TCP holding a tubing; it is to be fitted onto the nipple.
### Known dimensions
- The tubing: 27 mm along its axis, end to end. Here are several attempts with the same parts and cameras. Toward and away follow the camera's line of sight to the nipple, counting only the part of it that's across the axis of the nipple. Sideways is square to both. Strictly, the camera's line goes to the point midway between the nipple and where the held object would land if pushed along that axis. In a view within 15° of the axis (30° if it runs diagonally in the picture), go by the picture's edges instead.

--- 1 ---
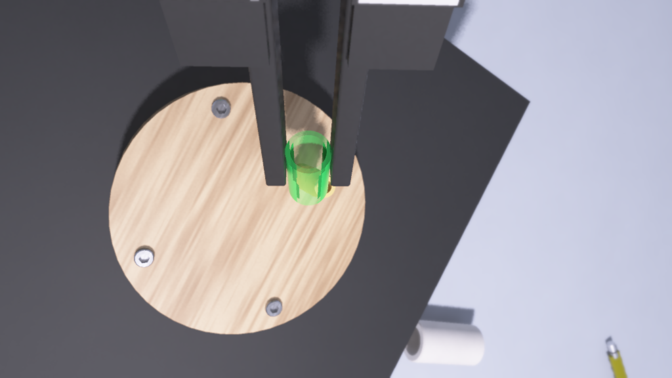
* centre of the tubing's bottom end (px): (308, 187)
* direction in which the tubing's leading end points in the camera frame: [-0.05, 0.32, 0.95]

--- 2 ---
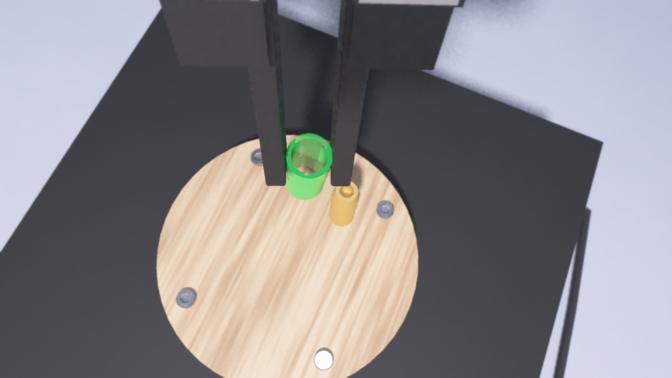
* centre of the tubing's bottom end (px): (304, 181)
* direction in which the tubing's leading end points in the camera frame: [-0.10, 0.21, 0.97]

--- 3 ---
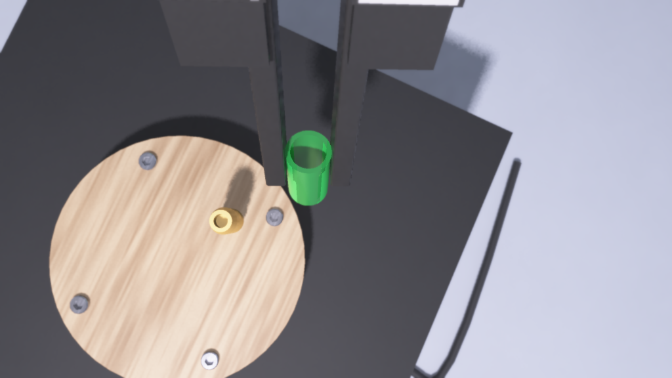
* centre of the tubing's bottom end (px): (308, 187)
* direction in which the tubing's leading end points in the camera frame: [-0.05, 0.32, 0.95]

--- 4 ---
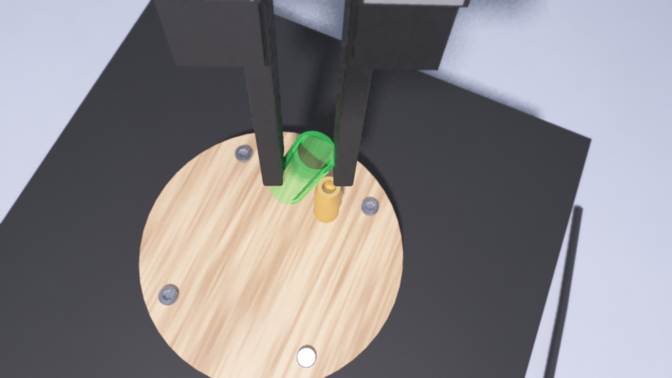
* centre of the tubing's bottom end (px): (287, 186)
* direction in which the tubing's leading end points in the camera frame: [-0.34, 0.31, 0.89]

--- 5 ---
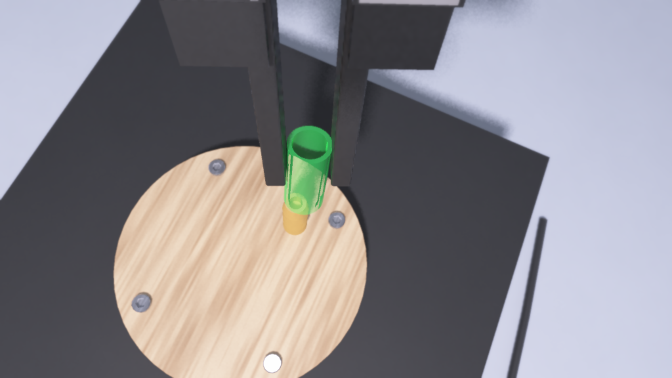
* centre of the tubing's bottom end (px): (303, 197)
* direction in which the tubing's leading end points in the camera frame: [-0.11, 0.51, 0.85]

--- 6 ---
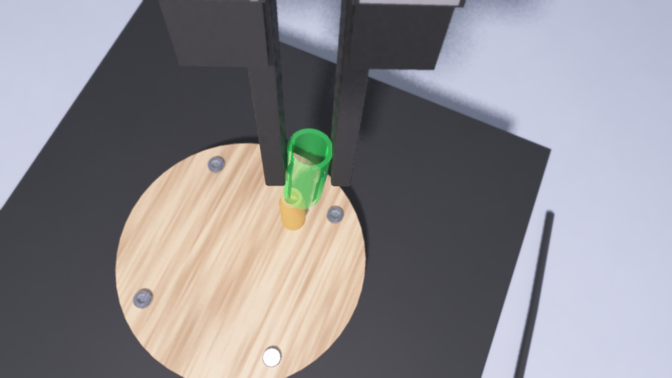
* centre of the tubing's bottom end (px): (302, 191)
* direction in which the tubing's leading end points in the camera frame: [-0.13, 0.39, 0.91]

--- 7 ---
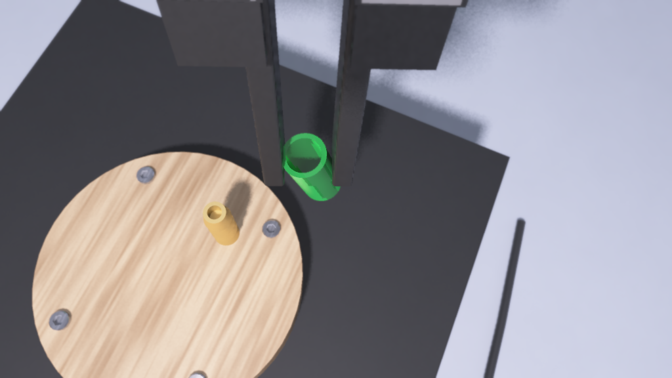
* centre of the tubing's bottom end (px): (322, 182)
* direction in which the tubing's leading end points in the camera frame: [0.14, 0.23, 0.96]

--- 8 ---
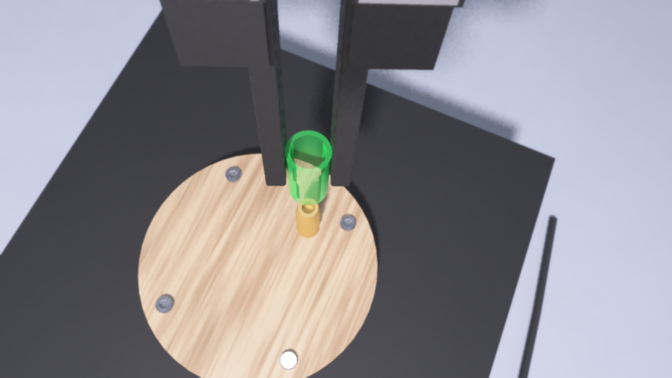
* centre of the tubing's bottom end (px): (308, 187)
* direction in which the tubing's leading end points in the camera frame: [-0.05, 0.32, 0.95]
